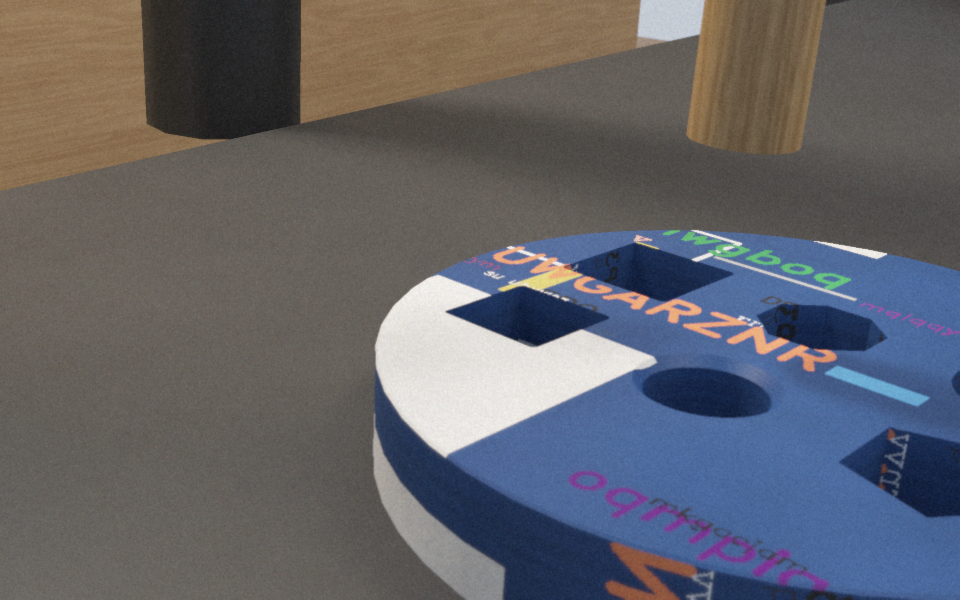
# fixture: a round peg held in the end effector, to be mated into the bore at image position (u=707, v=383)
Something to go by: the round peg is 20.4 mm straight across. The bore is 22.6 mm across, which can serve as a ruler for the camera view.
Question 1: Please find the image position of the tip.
[743, 140]
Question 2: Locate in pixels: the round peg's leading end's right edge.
[800, 146]
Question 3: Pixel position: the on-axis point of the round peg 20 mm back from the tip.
[760, 27]
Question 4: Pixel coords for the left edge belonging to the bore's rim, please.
[643, 374]
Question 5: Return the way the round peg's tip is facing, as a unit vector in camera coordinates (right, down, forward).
[-0.07, 0.93, 0.36]
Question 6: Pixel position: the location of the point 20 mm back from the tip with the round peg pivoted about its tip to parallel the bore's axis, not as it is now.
[757, 27]
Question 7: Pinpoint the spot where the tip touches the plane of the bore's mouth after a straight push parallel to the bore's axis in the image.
[717, 338]
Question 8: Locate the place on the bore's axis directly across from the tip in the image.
[735, 168]
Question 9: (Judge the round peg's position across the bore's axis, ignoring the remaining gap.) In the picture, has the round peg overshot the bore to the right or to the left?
It has overshot to the right.
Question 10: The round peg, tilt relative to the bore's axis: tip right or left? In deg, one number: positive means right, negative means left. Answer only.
-1.2
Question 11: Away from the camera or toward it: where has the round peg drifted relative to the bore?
Away from it
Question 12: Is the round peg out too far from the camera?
Yes
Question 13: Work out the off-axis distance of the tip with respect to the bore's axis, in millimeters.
21.8 mm
